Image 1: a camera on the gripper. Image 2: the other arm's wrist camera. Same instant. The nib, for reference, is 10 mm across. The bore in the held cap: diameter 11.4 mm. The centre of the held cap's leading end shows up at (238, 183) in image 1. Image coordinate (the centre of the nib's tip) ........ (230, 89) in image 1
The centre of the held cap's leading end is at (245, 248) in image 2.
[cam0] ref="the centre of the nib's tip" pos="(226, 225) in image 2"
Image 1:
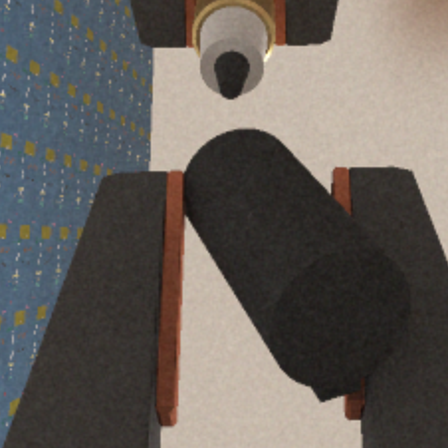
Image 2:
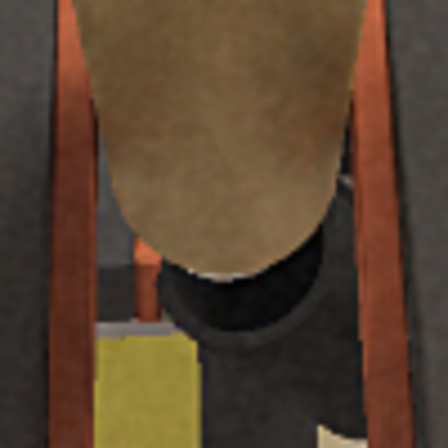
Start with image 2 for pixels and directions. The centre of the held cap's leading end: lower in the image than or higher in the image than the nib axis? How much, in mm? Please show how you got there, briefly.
Leading end at (245, 248), nib at (226, 225)
Gap along the axis ≈ 20.2 mm
Pushed straight on, it lands at (246, 184)
Its miss has a component of 40.7 px toward the top of the picture
Scale that way ≈ 16.46 px/mm
Offset = 40.7 / 16.46 = 2.5 mm
So: higher, 2.5 mm
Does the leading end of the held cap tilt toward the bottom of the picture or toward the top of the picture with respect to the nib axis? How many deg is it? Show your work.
Leading end at (245, 248)
20 mm back along its center line: (331, 318)
If it were straight, that would be at (244, 299)
The difference has a component of 20.8 px toward the bottom of the picture
At about 13.46 px/mm, that's 20.8 / 13.46 = 1.5 mm
Its back end leans asin(1.5 / 20) = 4° that way, so its leading end points toward the top of the picture
So: up, 4°
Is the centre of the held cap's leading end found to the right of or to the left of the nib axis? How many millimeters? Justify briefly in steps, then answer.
Leading end at (245, 248), nib at (226, 225)
Gap along the axis ≈ 20.2 mm
Pushed straight on, it lands at (246, 184)
Its miss has a component of 19.4 px to the right
Scale that way ≈ 16.37 px/mm
Offset = 19.4 / 16.37 = 1.2 mm
So: right, 1.2 mm
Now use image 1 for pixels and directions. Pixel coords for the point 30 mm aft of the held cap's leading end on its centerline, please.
(339, 315)
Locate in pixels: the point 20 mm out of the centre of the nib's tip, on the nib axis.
(226, 165)
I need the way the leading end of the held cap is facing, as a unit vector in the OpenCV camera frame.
[-0.38, -0.25, 0.89]
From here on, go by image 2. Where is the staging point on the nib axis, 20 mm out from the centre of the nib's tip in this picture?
(227, 284)
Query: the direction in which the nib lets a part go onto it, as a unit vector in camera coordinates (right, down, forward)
[0.03, -0.43, -0.90]
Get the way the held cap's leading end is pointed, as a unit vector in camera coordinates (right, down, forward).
[-0.30, -0.48, -0.83]
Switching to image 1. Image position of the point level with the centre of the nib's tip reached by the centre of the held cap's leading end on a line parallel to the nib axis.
(240, 105)
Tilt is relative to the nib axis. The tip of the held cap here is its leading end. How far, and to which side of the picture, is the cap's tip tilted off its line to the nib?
19° to the left
